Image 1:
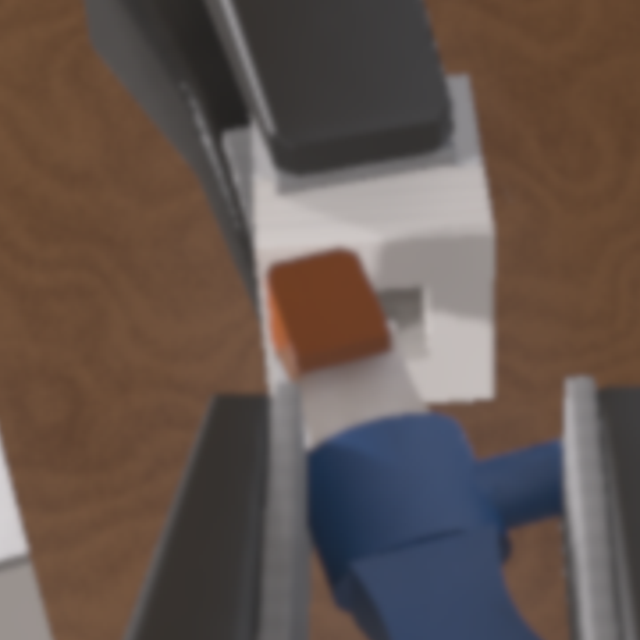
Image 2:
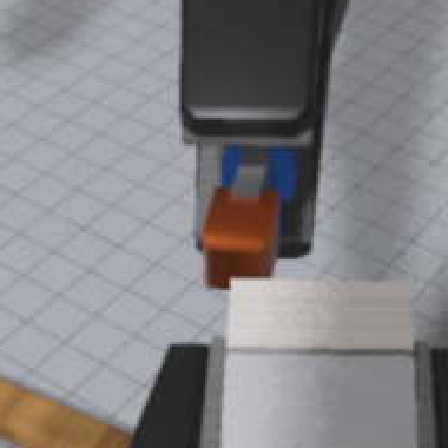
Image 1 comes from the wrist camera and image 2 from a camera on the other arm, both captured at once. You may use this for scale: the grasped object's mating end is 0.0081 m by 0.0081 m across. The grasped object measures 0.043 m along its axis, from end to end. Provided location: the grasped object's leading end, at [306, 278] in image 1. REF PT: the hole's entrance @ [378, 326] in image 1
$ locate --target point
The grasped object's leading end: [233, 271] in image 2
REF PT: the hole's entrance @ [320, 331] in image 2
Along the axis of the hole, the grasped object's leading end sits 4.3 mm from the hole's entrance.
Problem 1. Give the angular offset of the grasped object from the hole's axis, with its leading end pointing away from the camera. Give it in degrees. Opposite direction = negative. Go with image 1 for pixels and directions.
-6
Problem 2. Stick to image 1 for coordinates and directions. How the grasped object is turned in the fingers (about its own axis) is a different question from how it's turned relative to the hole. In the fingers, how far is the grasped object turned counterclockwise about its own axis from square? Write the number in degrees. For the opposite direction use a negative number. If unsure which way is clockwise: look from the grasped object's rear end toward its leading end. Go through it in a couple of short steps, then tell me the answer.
Across its leading end, its midline runs from [272, 286] to [341, 270]
Square in the fingers, that would run from [272, 287] to [341, 269]
So it's rolled about 1° clockwise
So: -1
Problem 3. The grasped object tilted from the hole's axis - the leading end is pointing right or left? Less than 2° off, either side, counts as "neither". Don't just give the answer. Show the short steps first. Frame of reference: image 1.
Leading end at [306, 278]
30 mm back along its center line: [417, 558]
If it were straight, that would be at [324, 552]
The difference has a component of 92.6 px right
At about 13.33 px/mm, that's 92.6 / 13.33 = 6.9 mm
Its rear end leans asin(6.9 / 30) = 13° that way, so its leading end points left
So: left
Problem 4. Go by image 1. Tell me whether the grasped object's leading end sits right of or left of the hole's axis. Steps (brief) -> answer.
Leading end at [306, 278], hole at [378, 326]
Gap along the axis ≈ 4.3 mm
Pushed straight in, it lands at [305, 244]
Its miss has a component of 67.1 px left
Scale that way ≈ 11.28 px/mm
Offset = 67.1 / 11.28 = 5.9 mm
So: left
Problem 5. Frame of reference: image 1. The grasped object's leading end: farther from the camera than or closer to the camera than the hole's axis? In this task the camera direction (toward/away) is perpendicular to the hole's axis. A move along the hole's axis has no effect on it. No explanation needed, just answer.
closer
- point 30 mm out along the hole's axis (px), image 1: [404, 587]
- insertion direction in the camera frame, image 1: [-0.11, -0.65, 0.75]
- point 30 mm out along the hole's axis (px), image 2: [324, 149]
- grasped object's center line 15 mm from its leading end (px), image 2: [252, 198]
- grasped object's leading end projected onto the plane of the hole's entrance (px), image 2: [231, 300]
